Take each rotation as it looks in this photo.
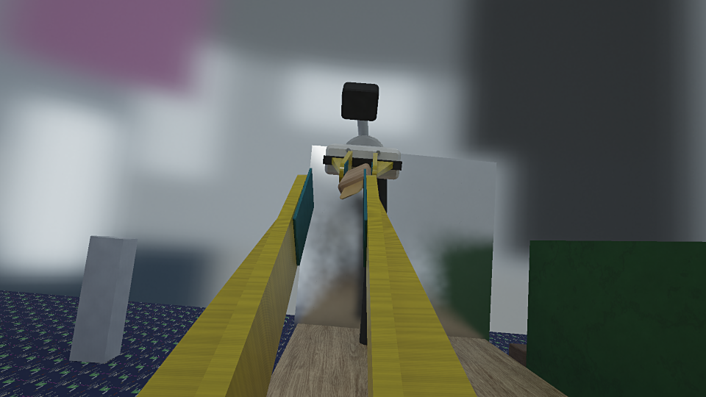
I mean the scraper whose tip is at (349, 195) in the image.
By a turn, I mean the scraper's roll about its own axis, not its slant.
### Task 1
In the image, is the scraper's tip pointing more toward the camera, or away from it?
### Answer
Toward
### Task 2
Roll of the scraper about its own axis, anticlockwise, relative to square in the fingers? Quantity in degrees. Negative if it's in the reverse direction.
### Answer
28
